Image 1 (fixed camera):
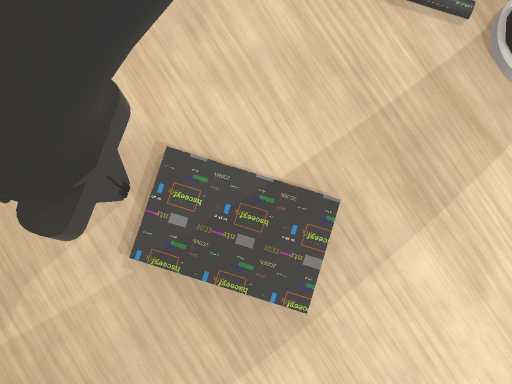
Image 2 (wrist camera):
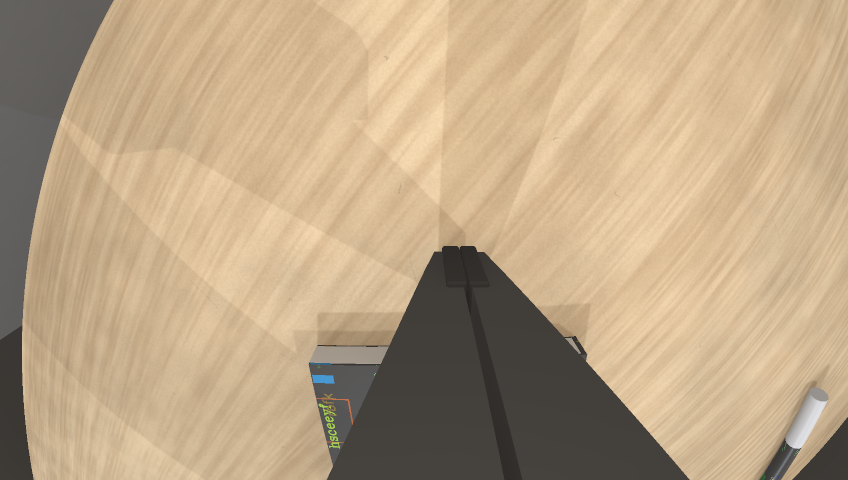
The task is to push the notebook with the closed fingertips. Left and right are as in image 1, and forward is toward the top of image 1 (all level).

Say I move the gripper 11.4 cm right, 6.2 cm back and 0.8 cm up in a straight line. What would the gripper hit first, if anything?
The notebook
